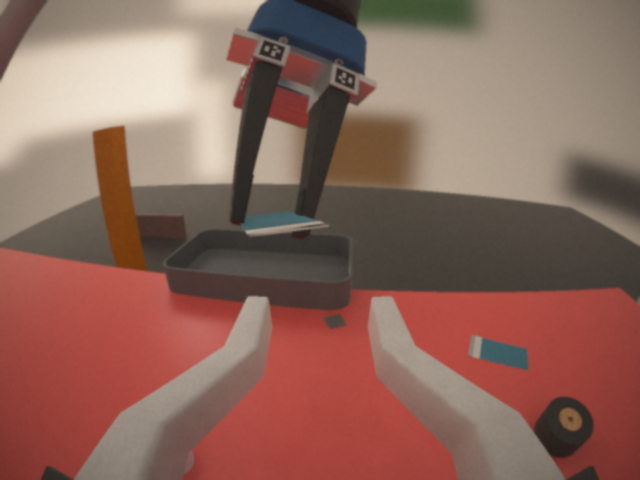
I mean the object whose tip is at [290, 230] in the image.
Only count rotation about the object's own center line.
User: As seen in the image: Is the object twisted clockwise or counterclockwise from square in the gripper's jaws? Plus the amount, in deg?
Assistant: counterclockwise, 20 deg
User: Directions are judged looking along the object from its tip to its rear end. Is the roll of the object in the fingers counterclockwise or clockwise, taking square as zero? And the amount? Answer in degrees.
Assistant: counterclockwise, 20 deg
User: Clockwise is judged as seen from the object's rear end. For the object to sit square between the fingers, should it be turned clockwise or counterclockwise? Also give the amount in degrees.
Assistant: counterclockwise, 20 deg
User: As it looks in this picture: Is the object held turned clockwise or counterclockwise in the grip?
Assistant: counterclockwise
